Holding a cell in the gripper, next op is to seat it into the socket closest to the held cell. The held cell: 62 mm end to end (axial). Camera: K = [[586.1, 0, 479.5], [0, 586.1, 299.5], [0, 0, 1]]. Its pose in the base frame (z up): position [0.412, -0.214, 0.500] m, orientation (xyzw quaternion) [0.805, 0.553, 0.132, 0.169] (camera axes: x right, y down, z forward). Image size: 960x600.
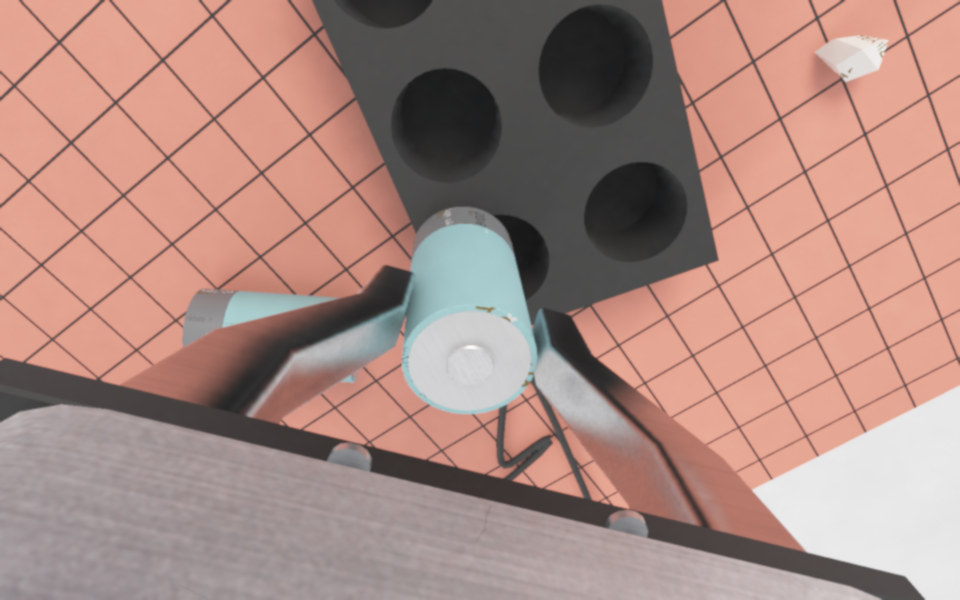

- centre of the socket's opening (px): [499, 263]
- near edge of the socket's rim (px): [496, 214]
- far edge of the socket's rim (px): [502, 308]
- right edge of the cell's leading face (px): [511, 248]
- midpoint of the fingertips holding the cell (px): [473, 310]
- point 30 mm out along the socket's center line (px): [505, 300]
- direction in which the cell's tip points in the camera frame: [-0.06, -0.51, 0.86]
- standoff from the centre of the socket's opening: 2.7 mm
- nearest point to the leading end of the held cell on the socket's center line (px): [499, 265]
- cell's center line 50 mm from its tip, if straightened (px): [462, 321]
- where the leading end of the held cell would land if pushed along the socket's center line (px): [462, 250]
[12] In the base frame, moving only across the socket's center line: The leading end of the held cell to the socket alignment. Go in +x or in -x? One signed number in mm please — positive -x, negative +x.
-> -8.9
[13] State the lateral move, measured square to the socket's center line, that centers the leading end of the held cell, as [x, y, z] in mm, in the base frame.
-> [8.9, 10.1, 0.0]
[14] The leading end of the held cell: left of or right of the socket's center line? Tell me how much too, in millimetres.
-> left, 12.2 mm
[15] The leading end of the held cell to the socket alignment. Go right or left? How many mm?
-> right, 12.2 mm
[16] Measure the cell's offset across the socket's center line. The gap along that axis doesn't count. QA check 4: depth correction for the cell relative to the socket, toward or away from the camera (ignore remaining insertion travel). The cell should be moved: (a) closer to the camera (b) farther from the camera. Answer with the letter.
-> b
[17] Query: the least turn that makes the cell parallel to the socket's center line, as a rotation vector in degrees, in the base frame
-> [0, -6, 0]
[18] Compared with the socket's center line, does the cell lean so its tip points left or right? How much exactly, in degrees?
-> left, 1 degree
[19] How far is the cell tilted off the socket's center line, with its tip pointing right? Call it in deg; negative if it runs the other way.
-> -1
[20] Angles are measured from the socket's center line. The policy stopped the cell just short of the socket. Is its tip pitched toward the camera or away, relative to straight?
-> Its tip is pitched toward the camera.
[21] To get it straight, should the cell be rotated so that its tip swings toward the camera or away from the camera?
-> Away from the camera
